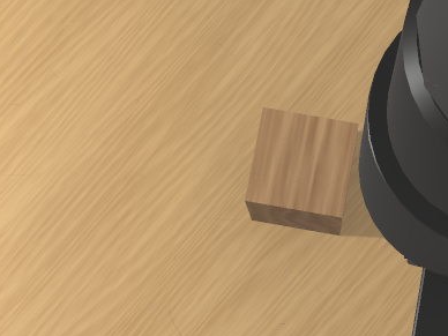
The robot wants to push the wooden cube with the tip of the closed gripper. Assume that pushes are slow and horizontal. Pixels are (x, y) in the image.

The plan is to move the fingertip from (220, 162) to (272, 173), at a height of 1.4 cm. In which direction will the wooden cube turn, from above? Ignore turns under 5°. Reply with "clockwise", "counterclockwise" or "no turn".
no turn
